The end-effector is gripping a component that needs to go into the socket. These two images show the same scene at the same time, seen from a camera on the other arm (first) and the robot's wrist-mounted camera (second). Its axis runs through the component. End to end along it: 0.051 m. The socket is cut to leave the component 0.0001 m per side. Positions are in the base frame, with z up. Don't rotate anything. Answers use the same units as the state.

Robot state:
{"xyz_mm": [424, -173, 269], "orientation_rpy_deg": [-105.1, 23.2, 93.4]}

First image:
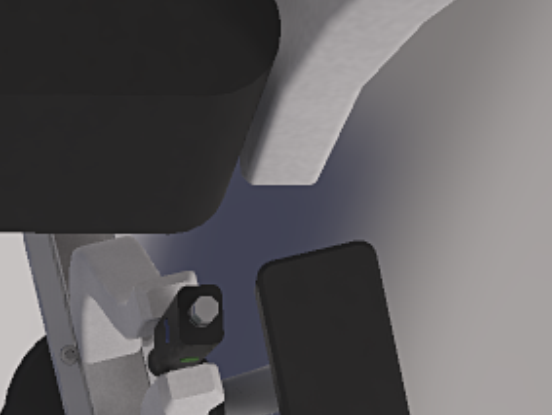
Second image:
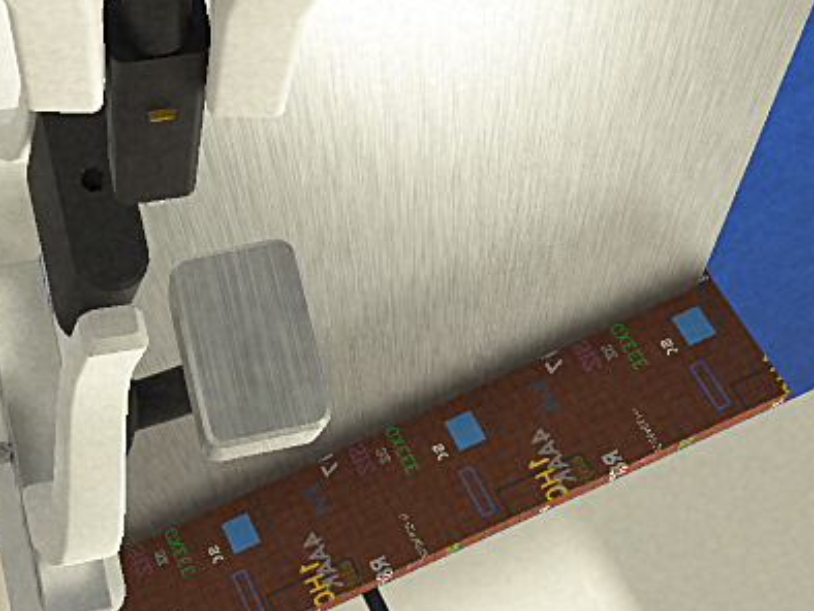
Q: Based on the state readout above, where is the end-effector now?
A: [424, -173, 269]
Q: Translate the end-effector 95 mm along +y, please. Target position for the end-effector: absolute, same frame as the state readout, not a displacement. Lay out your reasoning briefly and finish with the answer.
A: Now at [424, -173, 269]
Move by [0, 95, 0]
x: 424 + 0 = 424
y: -173 + 95 = -78
z: 269 + 0 = 269
So: [424, -78, 269]
